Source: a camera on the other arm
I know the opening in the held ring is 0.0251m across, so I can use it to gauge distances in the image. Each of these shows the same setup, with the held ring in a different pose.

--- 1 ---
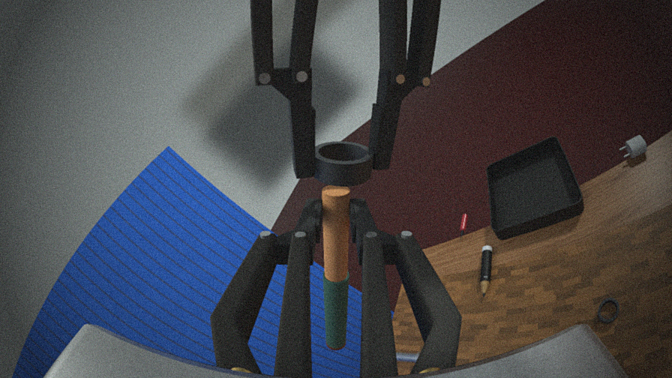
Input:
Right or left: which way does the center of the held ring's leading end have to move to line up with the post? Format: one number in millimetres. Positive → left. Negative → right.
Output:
+3.1

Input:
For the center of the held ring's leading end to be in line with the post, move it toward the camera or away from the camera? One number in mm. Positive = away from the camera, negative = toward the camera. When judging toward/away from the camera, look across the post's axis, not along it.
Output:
+3.8
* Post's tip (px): (335, 190)
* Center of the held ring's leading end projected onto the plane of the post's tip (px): (341, 193)
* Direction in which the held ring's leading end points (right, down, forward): [-0.03, 0.87, 0.50]

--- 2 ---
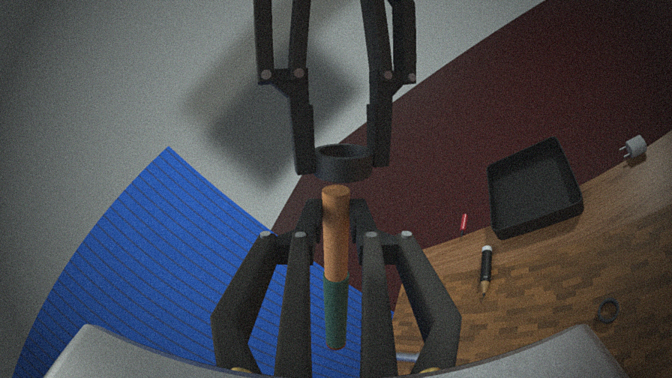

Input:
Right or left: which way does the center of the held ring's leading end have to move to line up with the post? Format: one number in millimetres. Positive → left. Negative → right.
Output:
+3.6

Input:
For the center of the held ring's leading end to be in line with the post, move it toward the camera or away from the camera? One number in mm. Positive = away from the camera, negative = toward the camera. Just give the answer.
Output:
+2.2
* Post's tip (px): (335, 190)
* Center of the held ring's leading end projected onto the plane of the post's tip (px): (342, 191)
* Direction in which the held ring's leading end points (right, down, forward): [0.00, 0.91, 0.40]

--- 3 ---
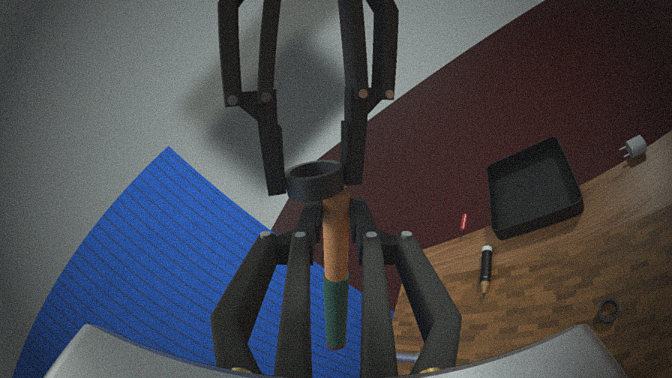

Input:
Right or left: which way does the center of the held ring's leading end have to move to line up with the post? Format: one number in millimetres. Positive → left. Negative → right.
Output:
-11.2

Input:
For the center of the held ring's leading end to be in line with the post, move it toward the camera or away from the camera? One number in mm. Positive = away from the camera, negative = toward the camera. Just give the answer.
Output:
+3.9
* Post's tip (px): (335, 190)
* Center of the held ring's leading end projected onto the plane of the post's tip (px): (316, 193)
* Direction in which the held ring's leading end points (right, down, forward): [0.13, 0.92, 0.38]

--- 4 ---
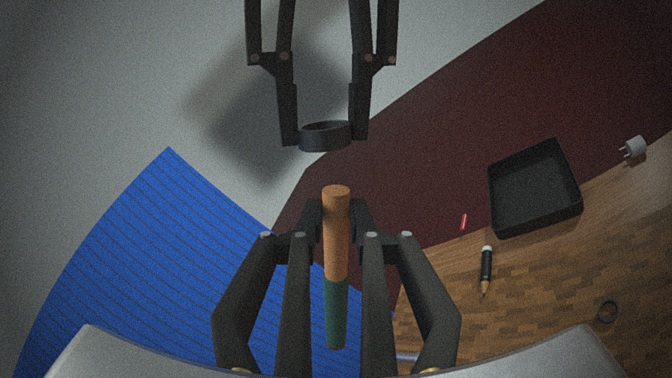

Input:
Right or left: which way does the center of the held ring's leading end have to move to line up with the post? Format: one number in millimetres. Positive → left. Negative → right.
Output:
-6.1

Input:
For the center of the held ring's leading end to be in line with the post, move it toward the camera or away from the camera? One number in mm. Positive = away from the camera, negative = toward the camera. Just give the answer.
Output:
-16.8
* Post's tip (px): (335, 190)
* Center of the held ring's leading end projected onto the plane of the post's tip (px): (325, 179)
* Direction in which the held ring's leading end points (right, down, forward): [0.10, 0.90, 0.43]

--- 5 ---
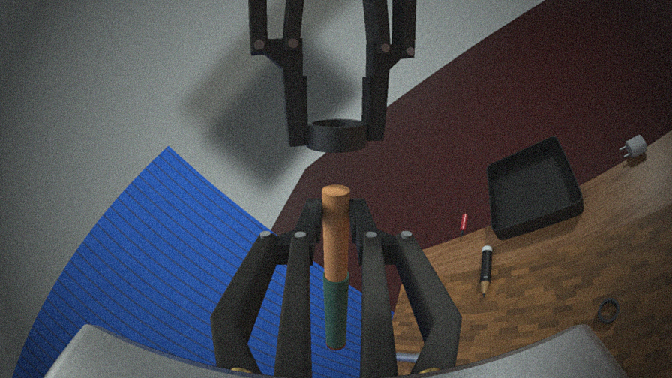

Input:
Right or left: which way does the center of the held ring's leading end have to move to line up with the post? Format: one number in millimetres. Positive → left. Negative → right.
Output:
0.0

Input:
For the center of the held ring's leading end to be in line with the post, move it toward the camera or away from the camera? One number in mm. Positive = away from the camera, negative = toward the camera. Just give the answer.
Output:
0.0
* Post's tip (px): (335, 190)
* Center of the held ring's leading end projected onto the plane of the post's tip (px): (335, 190)
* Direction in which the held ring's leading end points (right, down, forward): [0.00, 0.91, 0.40]
